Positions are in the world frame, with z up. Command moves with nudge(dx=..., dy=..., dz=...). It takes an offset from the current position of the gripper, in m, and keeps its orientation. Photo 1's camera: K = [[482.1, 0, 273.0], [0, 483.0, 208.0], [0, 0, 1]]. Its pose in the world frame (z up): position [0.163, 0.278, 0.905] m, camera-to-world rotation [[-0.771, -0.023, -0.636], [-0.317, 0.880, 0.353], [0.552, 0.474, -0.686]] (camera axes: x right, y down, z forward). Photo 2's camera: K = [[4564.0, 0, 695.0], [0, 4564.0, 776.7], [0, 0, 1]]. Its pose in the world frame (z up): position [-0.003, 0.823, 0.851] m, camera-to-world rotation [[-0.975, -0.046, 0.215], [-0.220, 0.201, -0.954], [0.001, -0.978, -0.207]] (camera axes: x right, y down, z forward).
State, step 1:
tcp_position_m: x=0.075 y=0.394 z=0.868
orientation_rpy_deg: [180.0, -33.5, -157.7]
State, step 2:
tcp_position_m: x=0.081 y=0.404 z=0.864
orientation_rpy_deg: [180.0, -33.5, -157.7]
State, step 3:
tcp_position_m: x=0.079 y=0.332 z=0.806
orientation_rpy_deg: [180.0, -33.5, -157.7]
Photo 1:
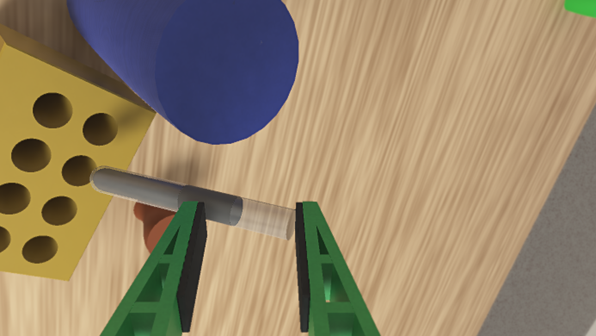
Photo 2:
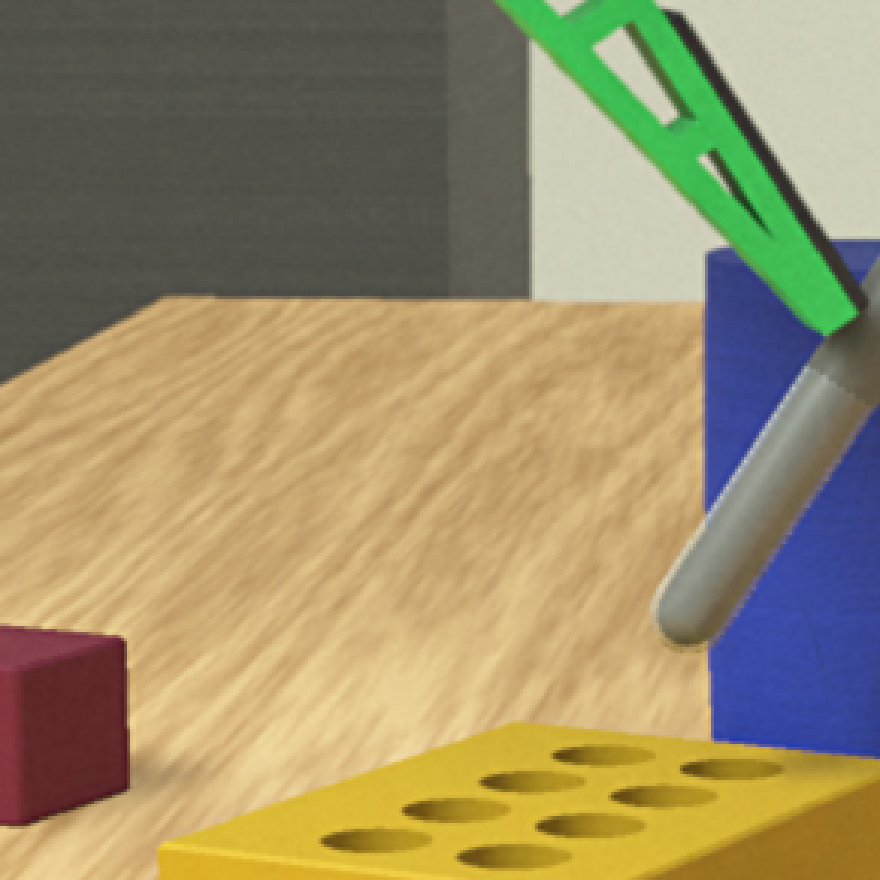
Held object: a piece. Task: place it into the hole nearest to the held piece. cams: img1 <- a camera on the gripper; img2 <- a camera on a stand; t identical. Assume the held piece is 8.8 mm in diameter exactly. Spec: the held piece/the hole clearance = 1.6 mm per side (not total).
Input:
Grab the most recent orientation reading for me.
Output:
[180.0, -33.5, -157.7]
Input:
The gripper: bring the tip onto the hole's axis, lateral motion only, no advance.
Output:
nudge(dx=-0.001, dy=0.005, dz=0.000)
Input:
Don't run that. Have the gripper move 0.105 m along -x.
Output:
nudge(dx=-0.105, dy=0.000, dz=0.000)
